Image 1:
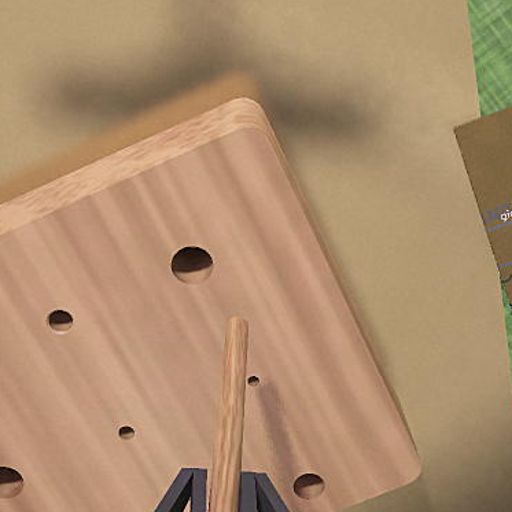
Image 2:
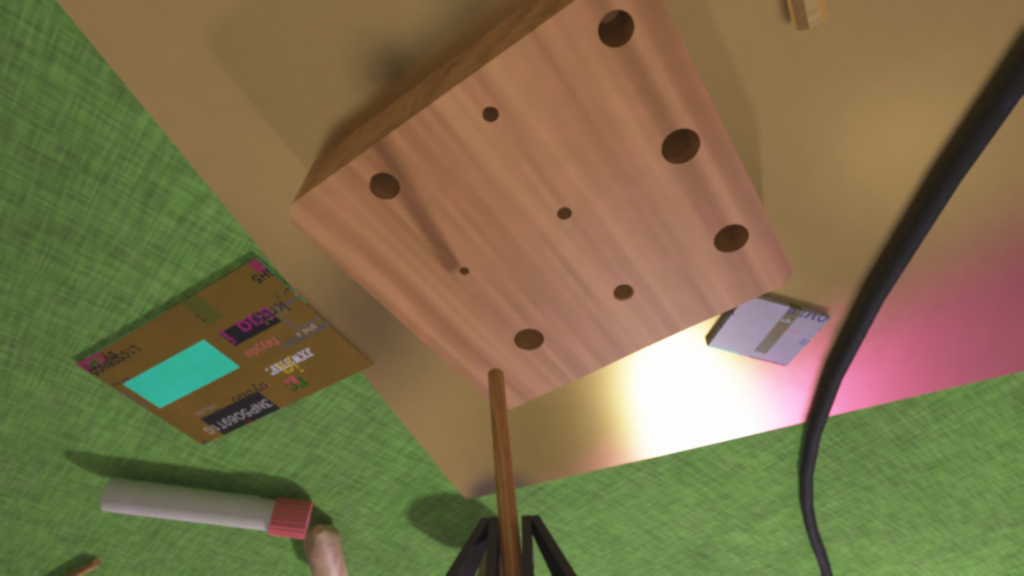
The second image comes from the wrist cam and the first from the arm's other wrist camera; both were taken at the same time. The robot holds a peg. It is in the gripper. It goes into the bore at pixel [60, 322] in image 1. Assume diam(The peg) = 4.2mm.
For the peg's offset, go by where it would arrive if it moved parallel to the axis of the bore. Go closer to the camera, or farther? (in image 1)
Farther.
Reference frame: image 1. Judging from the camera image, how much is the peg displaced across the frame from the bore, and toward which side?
35 mm toward the right
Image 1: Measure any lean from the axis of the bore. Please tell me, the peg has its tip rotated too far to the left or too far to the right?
Too far to the right.
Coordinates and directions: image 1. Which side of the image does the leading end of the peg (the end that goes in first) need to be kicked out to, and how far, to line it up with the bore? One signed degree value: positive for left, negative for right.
4°
